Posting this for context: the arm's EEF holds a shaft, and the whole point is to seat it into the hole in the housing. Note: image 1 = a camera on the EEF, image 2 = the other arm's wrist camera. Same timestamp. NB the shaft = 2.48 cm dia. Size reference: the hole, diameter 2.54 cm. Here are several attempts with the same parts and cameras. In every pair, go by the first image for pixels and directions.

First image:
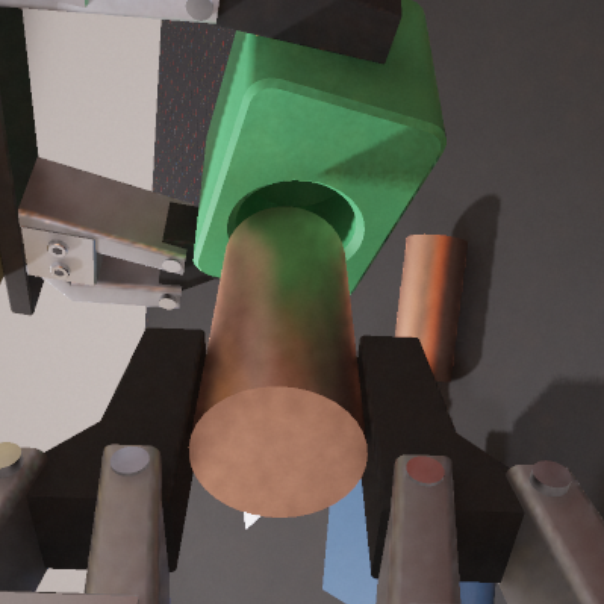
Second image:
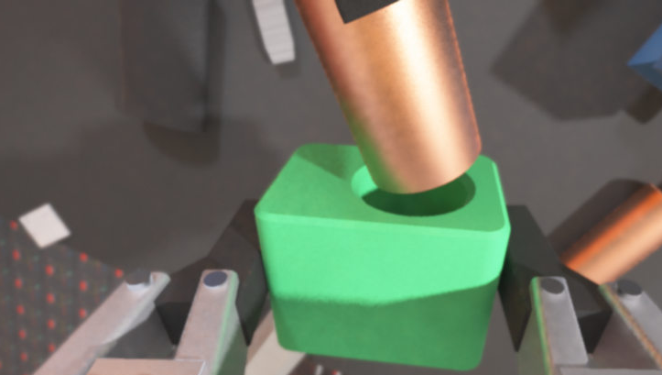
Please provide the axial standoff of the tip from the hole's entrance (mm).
7.3 mm

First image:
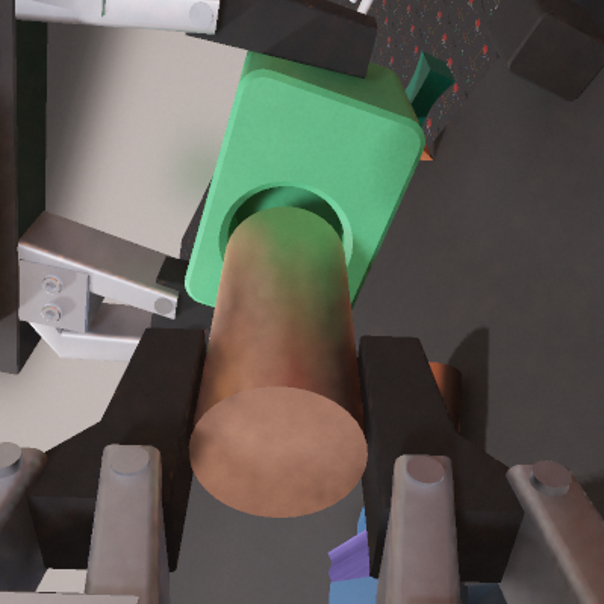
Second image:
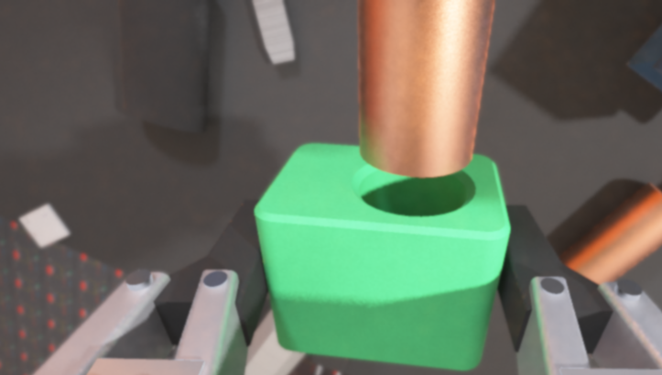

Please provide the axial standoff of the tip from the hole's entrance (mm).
8.1 mm
